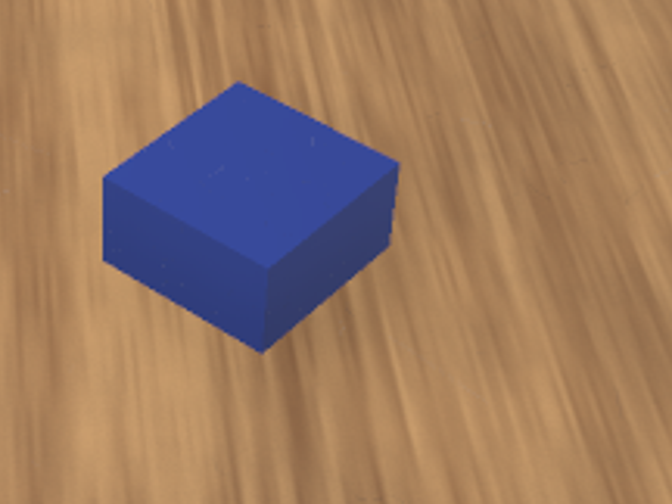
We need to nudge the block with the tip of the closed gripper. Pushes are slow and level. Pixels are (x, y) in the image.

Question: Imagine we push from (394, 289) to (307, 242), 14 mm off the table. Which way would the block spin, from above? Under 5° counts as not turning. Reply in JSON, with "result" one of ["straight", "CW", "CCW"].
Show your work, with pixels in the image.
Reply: In the image, it goes mostly left.
The center of mass is at (249, 212).
The push's line passes through the center of mass.
Pushing left, through the center of mass, slides it with almost no turn.
Answer: {"result": "straight"}
